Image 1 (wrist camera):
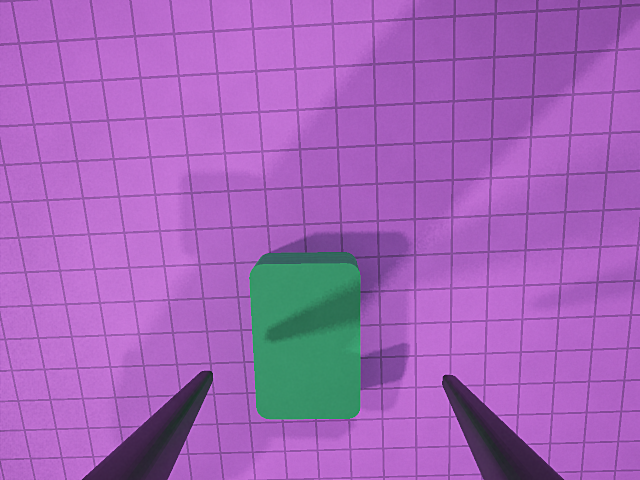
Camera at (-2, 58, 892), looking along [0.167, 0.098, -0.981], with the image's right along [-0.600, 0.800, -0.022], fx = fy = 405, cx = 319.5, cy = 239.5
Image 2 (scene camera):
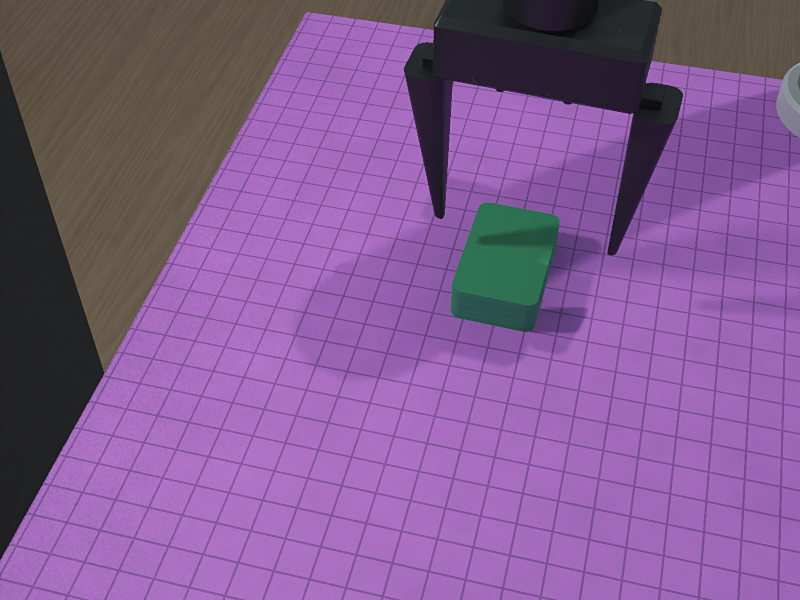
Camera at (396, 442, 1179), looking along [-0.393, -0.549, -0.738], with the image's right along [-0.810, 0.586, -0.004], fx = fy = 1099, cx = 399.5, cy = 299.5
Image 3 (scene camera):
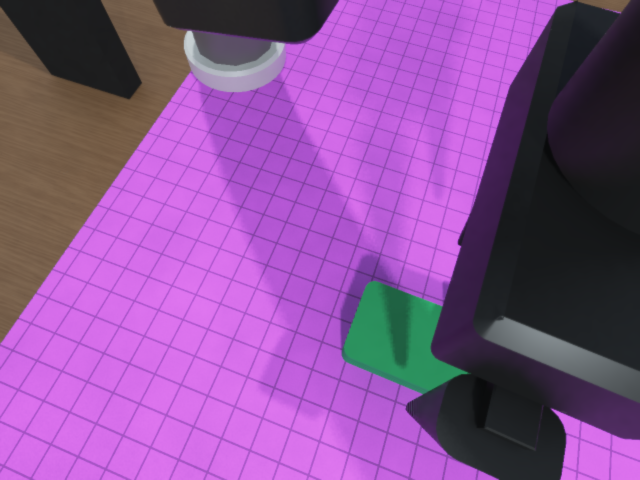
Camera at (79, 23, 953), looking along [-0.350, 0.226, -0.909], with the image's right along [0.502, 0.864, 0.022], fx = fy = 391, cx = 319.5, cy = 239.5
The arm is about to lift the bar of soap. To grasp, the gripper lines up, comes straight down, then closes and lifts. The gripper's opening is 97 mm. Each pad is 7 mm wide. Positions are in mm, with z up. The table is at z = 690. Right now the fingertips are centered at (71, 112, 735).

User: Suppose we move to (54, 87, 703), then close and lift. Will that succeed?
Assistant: Yes

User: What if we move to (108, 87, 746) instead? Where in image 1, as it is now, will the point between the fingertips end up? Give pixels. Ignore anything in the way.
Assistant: (222, 423)

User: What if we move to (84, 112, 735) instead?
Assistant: (308, 400)
